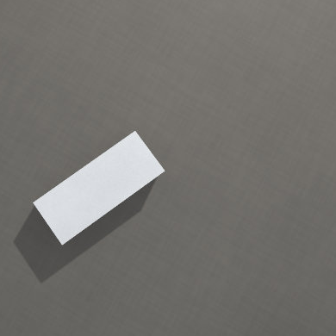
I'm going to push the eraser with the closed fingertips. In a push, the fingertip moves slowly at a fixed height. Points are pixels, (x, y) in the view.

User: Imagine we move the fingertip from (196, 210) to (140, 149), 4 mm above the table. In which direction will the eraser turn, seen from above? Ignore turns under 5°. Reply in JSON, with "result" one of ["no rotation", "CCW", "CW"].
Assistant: {"result": "CCW"}
